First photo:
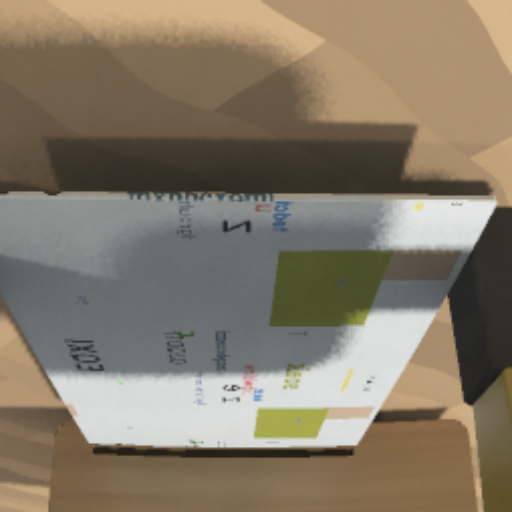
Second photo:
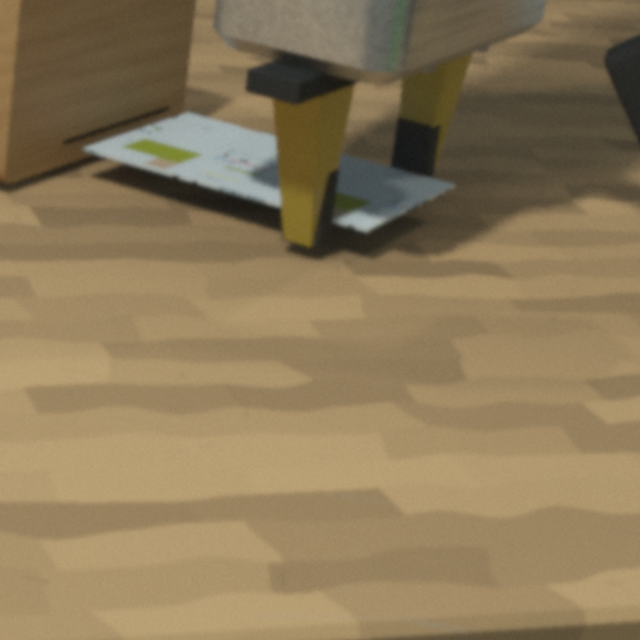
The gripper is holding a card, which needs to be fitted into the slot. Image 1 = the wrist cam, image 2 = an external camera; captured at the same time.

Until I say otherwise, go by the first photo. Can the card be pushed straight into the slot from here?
Yes. It's lined up and straight, so guide it straight in.
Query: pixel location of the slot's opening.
(223, 453)
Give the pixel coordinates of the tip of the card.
(222, 445)
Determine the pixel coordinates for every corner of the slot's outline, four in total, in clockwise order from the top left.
(95, 445), (351, 447), (351, 455), (95, 454)
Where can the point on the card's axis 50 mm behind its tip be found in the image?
(223, 348)
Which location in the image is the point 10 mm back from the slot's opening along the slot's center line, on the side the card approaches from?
(223, 440)
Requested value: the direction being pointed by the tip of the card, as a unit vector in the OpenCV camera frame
[-0.02, 0.58, 0.82]
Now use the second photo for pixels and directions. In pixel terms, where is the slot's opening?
(118, 125)
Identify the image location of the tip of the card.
(136, 130)
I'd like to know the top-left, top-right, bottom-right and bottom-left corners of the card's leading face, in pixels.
(85, 146), (184, 113), (184, 116), (85, 149)
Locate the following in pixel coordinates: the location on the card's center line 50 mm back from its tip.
(293, 174)
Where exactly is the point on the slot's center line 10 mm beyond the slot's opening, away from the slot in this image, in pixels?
(148, 133)
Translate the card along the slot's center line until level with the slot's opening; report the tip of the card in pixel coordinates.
(118, 125)
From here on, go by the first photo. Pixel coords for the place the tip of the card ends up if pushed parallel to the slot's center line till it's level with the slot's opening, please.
(222, 453)
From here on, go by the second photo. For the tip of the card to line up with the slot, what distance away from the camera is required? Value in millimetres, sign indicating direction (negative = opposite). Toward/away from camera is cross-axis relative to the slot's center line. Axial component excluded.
0
